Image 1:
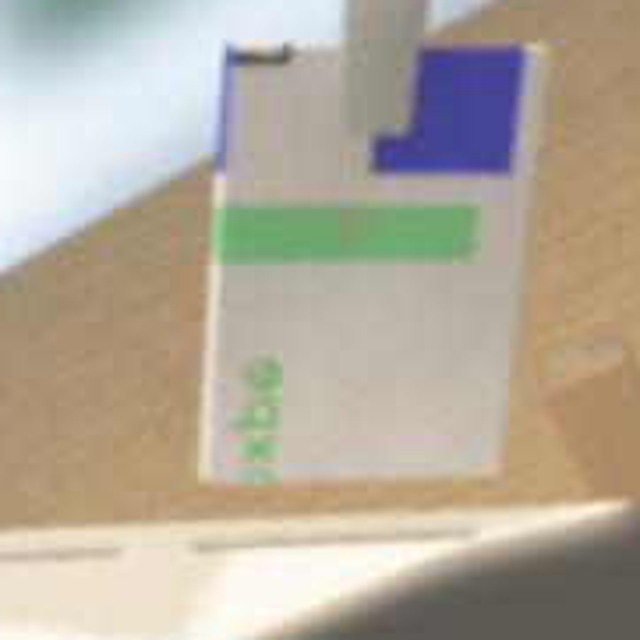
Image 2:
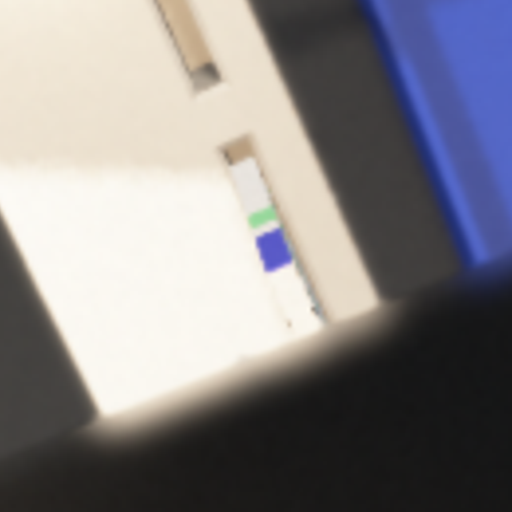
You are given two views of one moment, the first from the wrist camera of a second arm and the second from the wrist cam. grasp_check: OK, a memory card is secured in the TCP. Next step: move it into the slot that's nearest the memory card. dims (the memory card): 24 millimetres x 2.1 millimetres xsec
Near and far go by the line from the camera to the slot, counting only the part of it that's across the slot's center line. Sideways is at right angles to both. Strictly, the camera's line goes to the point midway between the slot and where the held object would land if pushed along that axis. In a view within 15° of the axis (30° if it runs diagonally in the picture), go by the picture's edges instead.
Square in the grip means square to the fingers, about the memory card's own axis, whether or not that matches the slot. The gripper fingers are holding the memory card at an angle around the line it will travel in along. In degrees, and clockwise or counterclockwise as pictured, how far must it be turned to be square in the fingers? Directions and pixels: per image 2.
26.6 degrees, clockwise

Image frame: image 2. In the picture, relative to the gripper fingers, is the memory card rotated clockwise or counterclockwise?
It's rotated counterclockwise.
